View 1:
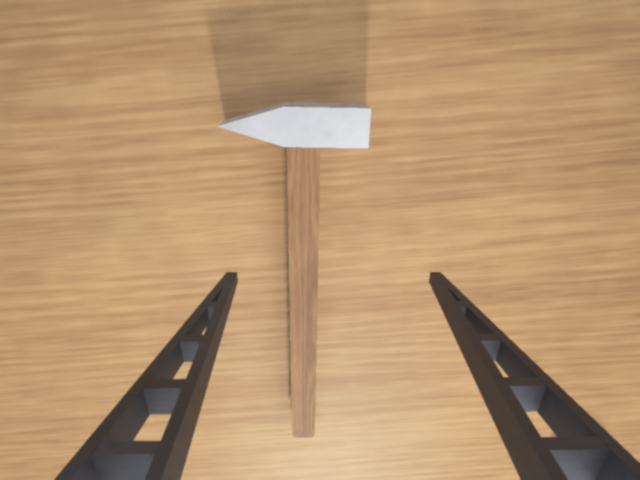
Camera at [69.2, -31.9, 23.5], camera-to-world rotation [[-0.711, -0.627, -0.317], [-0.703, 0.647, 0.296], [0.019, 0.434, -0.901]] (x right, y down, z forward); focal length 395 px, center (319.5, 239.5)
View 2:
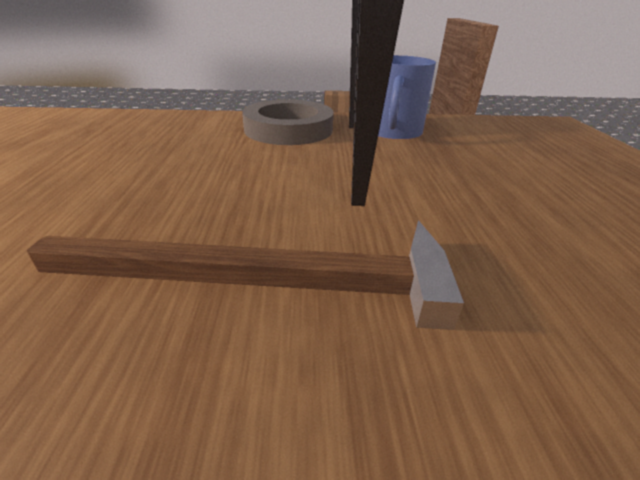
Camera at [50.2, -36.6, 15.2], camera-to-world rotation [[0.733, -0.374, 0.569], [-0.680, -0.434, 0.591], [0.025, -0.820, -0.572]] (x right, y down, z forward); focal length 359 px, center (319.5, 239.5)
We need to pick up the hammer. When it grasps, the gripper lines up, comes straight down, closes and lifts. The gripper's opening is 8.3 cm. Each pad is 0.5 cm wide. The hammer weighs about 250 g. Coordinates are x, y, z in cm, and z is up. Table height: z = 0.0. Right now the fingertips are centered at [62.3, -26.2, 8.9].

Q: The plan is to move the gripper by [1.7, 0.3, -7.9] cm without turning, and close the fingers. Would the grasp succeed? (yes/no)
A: yes

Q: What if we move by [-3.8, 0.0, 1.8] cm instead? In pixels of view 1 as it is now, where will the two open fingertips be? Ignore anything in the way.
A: [301, 354] and [497, 353]

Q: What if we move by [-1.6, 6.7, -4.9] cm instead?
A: [201, 318] and [338, 318]
